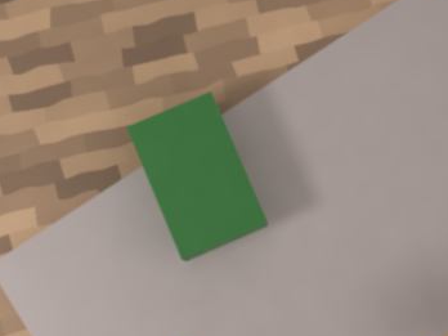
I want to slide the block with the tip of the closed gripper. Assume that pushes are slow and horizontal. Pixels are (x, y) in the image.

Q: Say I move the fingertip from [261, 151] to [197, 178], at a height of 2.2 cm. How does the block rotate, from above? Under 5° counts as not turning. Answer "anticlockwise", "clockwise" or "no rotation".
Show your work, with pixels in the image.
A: In the image, it goes mostly left.
The center of mass is at [198, 177].
The push's line passes through the center of mass.
Pushing left, through the center of mass, slides it with almost no turn.
Answer: no rotation
